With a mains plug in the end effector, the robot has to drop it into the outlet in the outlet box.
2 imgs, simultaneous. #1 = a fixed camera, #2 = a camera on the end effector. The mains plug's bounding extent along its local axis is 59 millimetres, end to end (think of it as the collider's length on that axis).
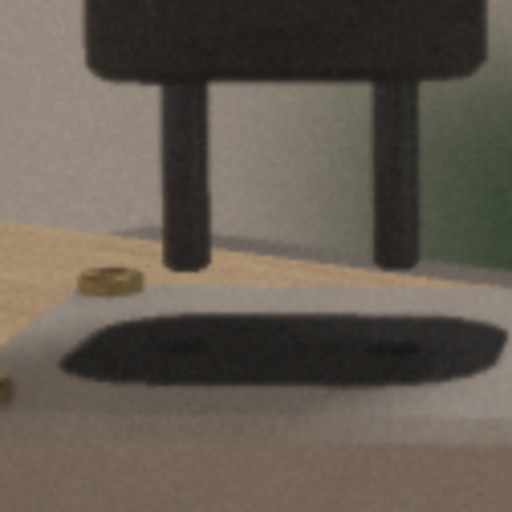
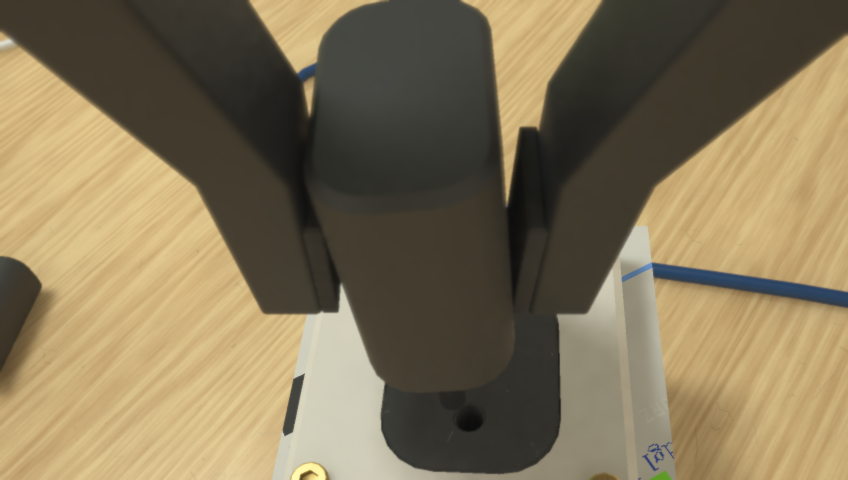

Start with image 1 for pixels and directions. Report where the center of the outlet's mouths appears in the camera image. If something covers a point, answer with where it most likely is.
(288, 347)
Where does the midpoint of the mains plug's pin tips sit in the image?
(292, 267)
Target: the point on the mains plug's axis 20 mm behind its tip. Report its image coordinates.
(289, 48)
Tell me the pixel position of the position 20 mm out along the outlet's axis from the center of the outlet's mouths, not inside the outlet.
(285, 126)
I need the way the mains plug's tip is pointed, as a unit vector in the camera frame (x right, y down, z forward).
[0.00, 1.00, 0.09]
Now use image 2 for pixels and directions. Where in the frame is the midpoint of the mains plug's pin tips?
(451, 349)
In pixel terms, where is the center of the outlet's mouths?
(471, 368)
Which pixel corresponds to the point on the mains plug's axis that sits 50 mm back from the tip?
(412, 142)
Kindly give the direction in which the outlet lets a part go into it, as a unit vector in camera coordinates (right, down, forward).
[0.12, 0.62, 0.78]
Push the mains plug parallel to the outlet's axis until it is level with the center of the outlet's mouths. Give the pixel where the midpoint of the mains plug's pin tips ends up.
(454, 368)
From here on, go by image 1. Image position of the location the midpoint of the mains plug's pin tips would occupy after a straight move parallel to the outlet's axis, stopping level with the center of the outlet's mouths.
(293, 340)
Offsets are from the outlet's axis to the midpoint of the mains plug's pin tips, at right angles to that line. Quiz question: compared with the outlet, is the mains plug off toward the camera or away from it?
Away from it
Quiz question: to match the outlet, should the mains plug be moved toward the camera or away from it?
Toward it
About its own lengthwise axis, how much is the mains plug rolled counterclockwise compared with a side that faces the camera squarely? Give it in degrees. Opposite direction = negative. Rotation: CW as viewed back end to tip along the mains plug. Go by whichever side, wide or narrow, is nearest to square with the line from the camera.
-4
